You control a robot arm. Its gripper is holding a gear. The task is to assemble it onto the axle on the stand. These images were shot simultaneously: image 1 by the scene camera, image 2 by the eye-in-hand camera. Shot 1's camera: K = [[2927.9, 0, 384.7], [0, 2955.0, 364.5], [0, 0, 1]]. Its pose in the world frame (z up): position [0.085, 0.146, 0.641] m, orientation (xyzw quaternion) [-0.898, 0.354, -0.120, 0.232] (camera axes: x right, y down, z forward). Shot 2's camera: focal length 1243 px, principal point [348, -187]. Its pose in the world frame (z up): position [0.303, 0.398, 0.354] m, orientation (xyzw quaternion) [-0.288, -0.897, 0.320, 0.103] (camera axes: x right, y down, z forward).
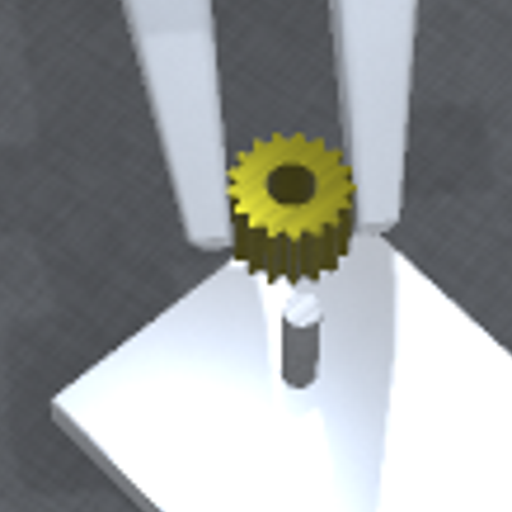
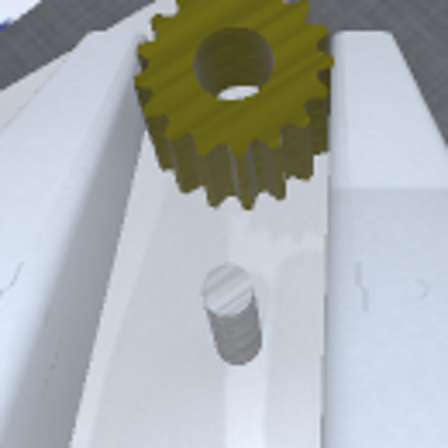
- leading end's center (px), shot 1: [289, 232]
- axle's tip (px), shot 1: [302, 309]
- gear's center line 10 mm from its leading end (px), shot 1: [290, 199]
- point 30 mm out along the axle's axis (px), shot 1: [306, 219]
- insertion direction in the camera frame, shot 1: [-0.05, 0.50, 0.86]
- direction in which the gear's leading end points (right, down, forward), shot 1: [-0.05, 0.51, 0.86]
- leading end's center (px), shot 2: [242, 119]
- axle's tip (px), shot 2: [227, 289]
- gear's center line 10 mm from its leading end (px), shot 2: [236, 80]
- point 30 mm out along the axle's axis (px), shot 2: [208, 203]
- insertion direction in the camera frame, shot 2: [0.00, 0.63, 0.77]
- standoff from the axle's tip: 37 mm
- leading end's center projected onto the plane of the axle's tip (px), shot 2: [260, 238]
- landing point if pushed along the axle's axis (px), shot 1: [284, 345]

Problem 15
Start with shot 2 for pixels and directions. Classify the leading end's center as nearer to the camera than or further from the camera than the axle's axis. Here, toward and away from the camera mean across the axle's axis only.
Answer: further

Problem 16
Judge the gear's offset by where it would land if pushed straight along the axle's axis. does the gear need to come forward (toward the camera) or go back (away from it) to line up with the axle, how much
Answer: forward, 6 mm

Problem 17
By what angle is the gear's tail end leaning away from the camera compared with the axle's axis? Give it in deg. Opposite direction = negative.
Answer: -1
